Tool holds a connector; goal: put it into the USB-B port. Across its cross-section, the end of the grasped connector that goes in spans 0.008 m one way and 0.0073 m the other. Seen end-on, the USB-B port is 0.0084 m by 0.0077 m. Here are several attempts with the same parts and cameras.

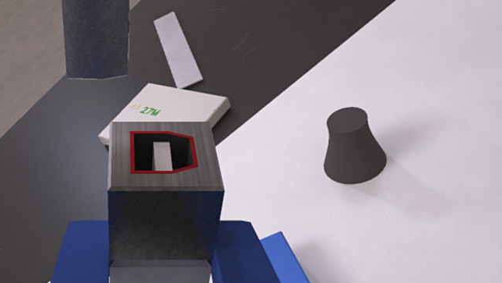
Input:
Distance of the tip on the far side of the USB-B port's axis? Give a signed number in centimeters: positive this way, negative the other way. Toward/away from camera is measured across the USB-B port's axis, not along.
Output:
0.43
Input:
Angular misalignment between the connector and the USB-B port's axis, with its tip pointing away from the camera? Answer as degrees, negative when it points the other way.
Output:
0
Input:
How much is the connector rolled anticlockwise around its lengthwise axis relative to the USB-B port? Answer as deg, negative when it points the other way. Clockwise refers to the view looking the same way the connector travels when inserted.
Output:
-2

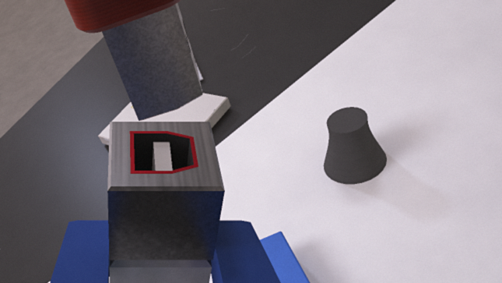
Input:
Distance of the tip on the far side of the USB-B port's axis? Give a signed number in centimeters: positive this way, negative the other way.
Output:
-0.41
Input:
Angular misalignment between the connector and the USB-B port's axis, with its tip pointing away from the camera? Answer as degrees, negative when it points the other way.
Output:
3
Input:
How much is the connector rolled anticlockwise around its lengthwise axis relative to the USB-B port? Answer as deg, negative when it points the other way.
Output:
0

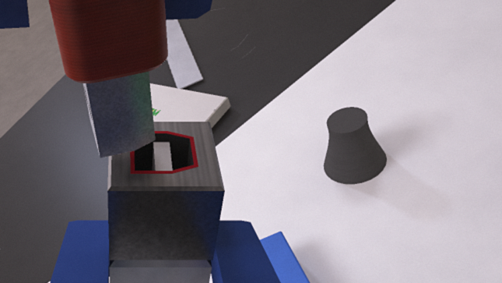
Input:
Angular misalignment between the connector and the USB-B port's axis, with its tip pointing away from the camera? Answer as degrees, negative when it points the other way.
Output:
2
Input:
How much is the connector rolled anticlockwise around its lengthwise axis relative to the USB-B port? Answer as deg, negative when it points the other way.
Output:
11

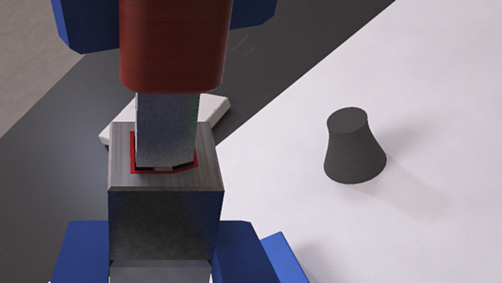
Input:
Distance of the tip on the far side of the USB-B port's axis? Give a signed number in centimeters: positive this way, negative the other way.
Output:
-0.01
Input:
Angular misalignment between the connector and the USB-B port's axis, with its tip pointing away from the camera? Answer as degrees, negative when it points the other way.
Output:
0
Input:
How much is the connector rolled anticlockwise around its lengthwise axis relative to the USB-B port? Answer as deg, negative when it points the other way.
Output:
0
